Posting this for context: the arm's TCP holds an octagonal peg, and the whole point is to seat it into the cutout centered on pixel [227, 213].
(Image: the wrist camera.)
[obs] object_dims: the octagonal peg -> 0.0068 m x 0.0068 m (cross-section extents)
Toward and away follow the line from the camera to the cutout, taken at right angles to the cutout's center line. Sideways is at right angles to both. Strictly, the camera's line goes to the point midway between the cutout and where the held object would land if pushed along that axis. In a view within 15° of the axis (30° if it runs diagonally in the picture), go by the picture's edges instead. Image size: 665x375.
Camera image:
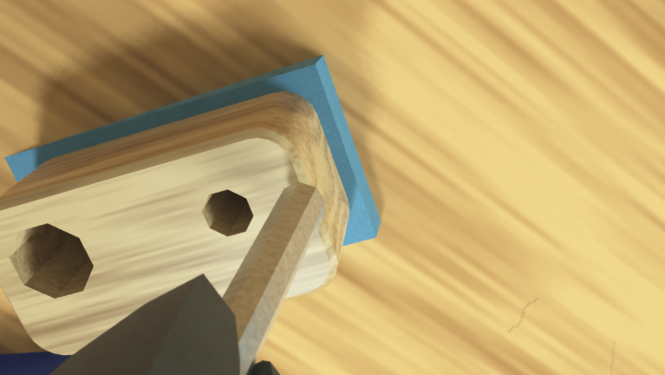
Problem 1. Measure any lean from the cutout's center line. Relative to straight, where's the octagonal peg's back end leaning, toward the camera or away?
It's leaning away from the camera.
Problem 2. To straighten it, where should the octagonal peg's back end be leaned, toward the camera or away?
It should be leaned toward the camera.
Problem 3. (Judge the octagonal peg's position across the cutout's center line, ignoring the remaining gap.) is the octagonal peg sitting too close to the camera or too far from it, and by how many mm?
too close to the camera, 9 mm
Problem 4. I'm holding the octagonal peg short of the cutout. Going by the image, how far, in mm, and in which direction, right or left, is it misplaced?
10 mm, right
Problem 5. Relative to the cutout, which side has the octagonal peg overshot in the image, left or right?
Right
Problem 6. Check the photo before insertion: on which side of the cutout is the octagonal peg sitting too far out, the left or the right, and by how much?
The right, 10 mm
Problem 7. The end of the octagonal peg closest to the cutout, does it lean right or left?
It leans right.
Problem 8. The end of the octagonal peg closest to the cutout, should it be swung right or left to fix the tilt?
It should be swung left.
